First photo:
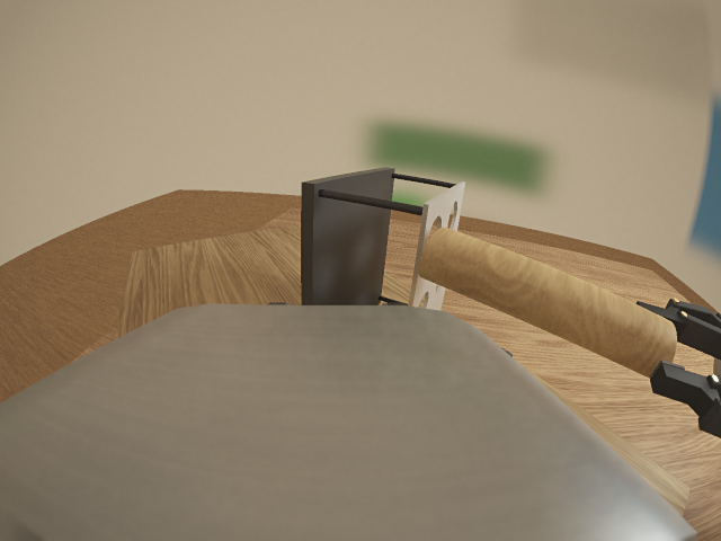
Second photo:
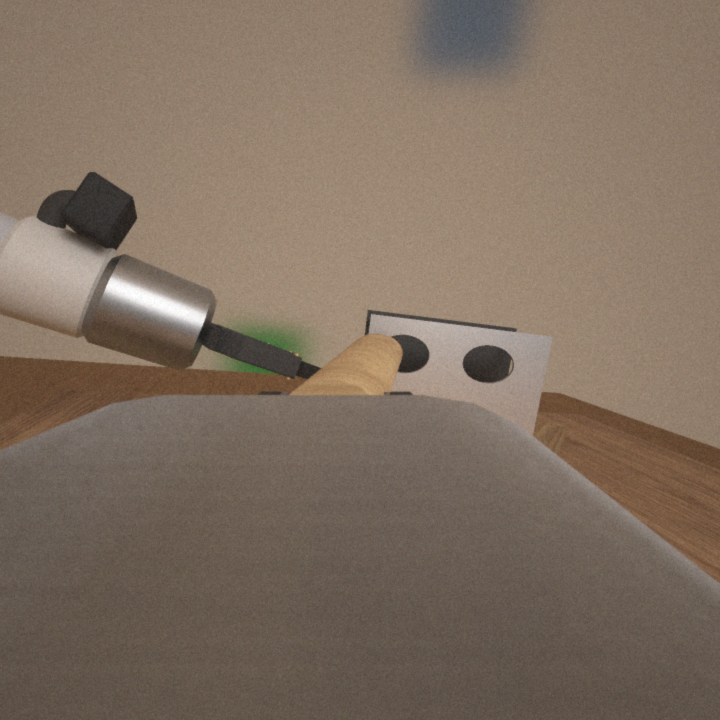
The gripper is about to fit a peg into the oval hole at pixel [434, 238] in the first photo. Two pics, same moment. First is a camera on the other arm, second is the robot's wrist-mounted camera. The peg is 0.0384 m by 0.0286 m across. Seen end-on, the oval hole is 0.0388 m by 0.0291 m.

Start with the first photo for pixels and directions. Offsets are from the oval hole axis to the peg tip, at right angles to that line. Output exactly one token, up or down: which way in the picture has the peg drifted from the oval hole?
down
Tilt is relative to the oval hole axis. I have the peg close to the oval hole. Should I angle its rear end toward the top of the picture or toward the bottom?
Top
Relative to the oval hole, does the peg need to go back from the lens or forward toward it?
Back from the lens, 19.4 mm.
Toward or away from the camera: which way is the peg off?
Toward the camera
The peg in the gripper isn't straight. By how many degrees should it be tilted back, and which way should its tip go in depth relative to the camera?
8°, tip toward the camera
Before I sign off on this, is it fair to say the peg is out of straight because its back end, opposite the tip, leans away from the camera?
No
